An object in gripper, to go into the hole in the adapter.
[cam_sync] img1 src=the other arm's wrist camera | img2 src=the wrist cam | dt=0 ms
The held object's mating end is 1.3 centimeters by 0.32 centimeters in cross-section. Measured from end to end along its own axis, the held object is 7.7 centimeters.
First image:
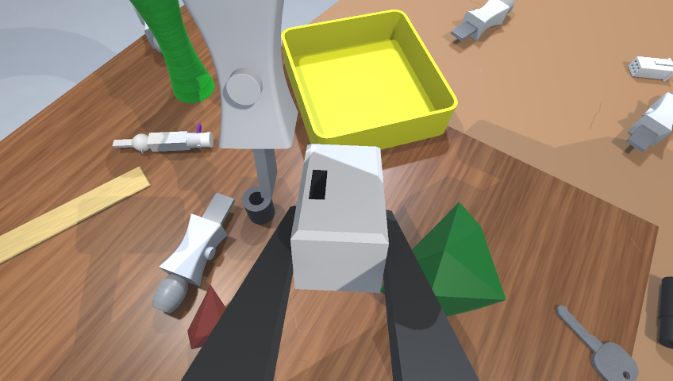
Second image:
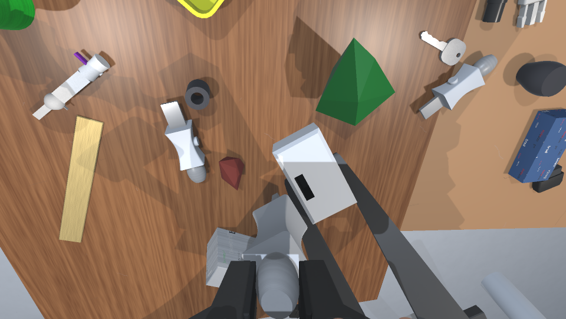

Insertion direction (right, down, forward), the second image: [-0.01, -0.23, 0.97]
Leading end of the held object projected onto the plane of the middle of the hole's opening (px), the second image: (280, 203)
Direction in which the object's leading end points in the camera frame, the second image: [0.01, -0.24, 0.97]
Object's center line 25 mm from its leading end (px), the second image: (279, 224)
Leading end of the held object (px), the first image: (269, 184)
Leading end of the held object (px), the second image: (280, 203)
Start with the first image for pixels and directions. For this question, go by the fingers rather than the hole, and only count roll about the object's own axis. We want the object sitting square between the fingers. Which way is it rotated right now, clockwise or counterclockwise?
Right now it's rotated counterclockwise, by 30°.
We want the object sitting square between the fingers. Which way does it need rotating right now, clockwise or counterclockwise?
It needs rotating clockwise, by 30°.
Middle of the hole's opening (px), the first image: (318, 184)
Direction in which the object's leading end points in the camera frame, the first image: [0.00, 0.75, 0.66]
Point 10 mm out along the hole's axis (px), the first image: (318, 159)
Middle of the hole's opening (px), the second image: (304, 187)
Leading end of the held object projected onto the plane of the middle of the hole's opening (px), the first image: (269, 185)
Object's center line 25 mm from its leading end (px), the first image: (259, 116)
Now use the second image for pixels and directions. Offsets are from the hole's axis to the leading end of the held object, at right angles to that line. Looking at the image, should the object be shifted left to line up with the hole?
No
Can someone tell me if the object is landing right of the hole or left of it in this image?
It's landing left of it.
